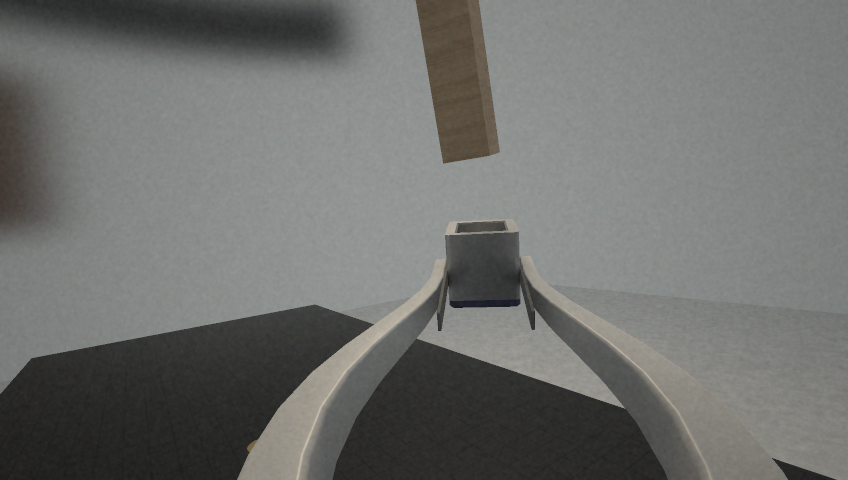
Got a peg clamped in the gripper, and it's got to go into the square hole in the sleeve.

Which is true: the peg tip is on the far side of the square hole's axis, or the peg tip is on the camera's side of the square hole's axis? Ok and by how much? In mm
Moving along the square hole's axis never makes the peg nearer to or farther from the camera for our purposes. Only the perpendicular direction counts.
Far side, 3.3 mm

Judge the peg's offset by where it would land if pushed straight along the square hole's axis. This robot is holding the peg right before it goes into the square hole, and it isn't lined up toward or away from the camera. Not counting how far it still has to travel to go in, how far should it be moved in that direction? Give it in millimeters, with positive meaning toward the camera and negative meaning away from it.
+3.3 mm

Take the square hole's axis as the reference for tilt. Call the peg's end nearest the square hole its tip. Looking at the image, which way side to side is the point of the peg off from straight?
Right

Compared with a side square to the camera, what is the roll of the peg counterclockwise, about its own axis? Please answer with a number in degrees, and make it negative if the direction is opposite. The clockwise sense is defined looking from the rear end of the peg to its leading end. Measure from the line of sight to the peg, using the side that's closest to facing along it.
-16

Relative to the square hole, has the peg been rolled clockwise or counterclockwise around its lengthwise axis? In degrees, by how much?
Clockwise, 15°

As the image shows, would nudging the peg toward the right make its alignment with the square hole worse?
No

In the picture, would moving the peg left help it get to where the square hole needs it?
No

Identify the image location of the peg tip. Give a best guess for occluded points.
(472, 157)

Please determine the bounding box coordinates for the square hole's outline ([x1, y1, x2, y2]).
[456, 220, 506, 232]

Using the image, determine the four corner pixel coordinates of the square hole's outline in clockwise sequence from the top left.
(458, 223), (503, 220), (506, 230), (456, 232)

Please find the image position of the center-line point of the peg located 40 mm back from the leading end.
(453, 37)

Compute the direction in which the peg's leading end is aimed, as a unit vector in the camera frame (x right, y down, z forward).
[0.18, 0.96, 0.21]

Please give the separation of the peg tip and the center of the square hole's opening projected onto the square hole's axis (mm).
24.3 mm

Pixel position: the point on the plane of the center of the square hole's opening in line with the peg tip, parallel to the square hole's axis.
(475, 225)
